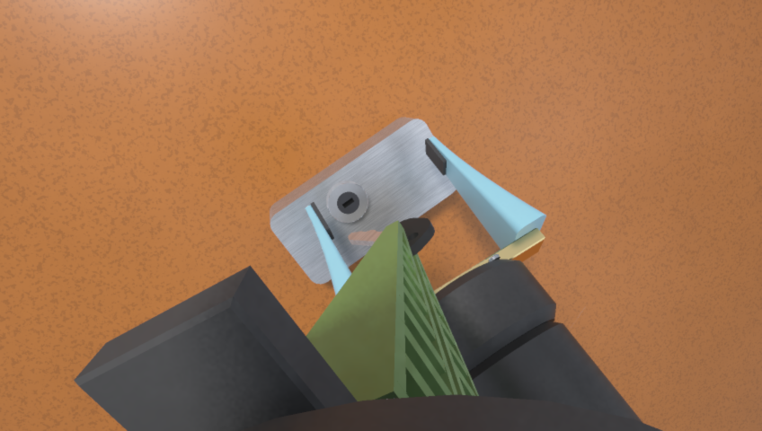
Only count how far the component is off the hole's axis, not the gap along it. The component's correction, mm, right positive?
11.2 mm
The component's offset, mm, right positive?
-11.2 mm
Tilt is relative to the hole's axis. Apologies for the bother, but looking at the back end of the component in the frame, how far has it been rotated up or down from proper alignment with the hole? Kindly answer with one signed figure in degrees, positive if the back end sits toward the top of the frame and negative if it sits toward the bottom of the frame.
+12°
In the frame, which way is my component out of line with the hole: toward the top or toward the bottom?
top
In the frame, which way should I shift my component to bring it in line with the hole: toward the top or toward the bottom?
bottom
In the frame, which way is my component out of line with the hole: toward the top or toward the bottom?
top
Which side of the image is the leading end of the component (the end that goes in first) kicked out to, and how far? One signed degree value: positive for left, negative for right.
23°
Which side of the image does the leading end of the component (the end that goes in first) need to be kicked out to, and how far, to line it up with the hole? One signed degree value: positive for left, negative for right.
-23°
